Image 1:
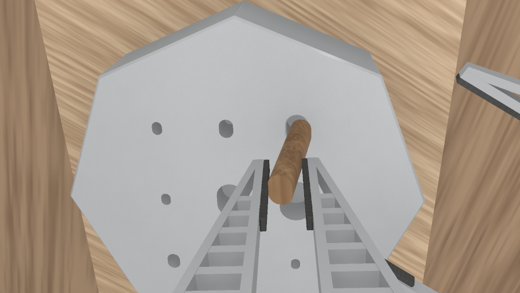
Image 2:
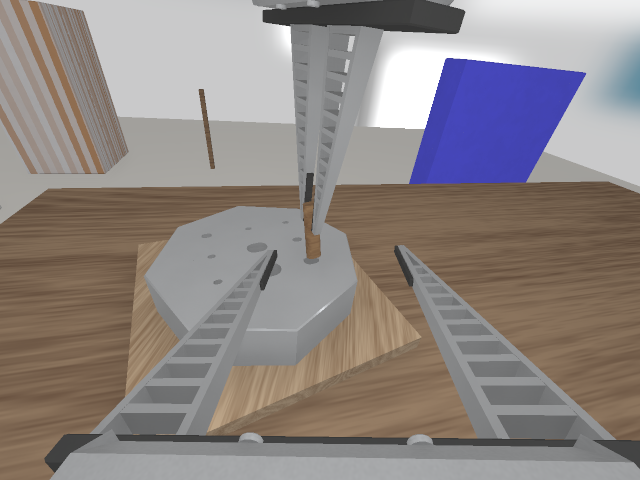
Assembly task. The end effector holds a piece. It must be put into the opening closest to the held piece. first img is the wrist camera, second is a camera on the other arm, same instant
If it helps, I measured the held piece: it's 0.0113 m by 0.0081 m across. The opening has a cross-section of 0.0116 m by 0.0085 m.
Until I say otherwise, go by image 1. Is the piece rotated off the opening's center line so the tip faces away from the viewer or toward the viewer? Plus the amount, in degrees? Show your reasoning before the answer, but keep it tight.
If it were straight, the piece would be seen about 24° from end-on
It's seen about 28° from end-on
Its tail end leans 28 - 24 = 4° away from the viewer, so its tip points toward the viewer
Final answer: 4 degrees toward
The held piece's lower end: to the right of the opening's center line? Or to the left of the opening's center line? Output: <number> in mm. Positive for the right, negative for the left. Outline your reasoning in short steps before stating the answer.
Tip at [301, 132], opening at [296, 129]
Gap along the axis ≈ 5.2 mm
Pushed straight in, it lands at [301, 127]
Its miss has a component of 4.4 px to the right
Scale that way ≈ 2.47 px/mm
Offset = 4.4 / 2.47 = 1.8 mm
Final answer: 1.8
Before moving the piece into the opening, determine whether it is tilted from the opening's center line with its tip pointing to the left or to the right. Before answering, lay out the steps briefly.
Tip at [301, 132]
30 mm back along its center line: [286, 171]
If it were straight, that would be at [301, 168]
The difference has a component of 15.0 px to the left
At about 2.94 px/mm, that's 15.0 / 2.94 = 5.1 mm
Its tail end leans asin(5.1 / 30) = 10° that way, so its tip points to the right
Final answer: right
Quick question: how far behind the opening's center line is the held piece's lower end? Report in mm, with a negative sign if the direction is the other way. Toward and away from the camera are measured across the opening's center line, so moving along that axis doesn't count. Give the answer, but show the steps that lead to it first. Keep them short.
Image 1: tip at [301, 132], opening at [296, 129]
Image 2: tip at [313, 255], opening at [311, 259]
Let g be the gap along the axis, d the offset away from image 1's camera, and s the offset to the right in image 1
s ≈ 1.8 mm
In image 1 it looks 1.2 mm out along the axis: 0.4 g + 0.92 d - 0.01 s = 1.2
In image 2 it looks 3.3 mm out along the axis: 0.77 g - 0.3 d - 0.56 s = 3.3
Solving: g = 5.2 mm, d = -0.9 mm
Final answer: -0.9
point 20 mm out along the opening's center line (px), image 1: [296, 150]
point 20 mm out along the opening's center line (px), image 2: [313, 238]
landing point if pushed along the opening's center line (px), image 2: [313, 261]
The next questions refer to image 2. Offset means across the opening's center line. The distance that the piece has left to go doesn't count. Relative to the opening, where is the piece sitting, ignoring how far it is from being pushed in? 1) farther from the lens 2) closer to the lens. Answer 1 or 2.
2
